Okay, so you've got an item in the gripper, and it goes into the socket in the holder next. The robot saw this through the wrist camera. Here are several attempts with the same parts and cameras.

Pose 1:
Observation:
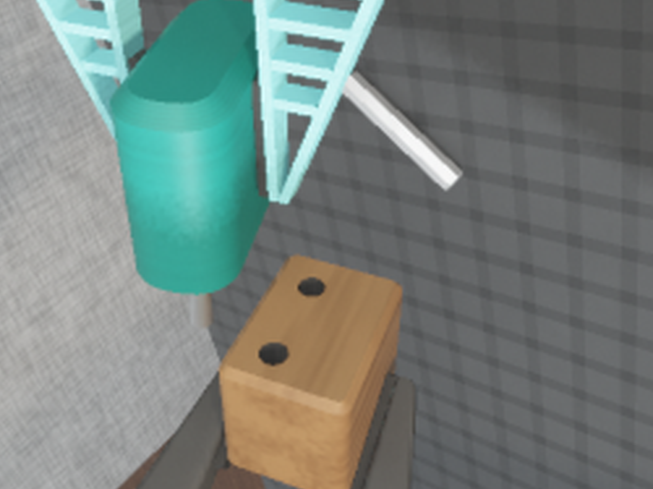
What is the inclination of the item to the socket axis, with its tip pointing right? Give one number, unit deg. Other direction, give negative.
-1
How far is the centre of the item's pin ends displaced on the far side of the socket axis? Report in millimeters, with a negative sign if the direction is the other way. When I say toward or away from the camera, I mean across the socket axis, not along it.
9.4
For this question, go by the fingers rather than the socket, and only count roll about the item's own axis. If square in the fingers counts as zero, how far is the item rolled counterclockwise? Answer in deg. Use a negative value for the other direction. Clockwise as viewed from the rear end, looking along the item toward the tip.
9
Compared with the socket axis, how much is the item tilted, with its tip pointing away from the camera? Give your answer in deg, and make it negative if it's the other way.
2
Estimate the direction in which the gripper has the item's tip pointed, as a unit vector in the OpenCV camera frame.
[-0.04, 0.78, 0.62]

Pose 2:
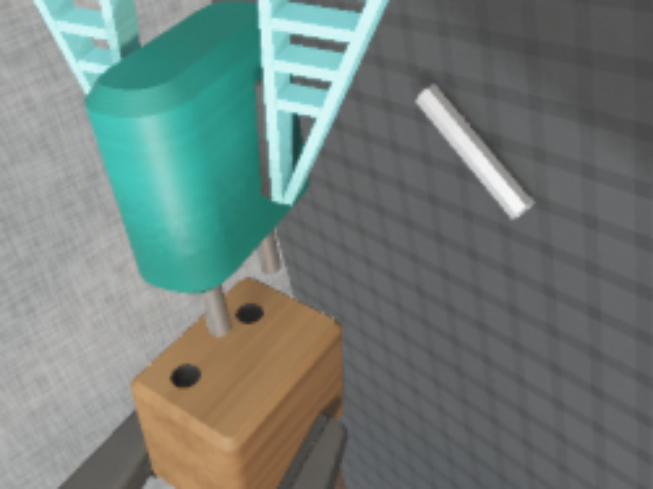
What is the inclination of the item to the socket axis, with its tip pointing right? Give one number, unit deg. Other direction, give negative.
5
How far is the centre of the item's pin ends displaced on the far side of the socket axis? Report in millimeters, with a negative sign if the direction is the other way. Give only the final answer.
6.5
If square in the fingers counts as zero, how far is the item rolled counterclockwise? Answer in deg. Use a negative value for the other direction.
-6
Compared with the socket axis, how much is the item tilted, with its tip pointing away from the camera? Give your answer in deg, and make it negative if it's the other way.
-6
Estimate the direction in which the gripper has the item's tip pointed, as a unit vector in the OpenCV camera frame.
[0.12, 0.83, 0.54]
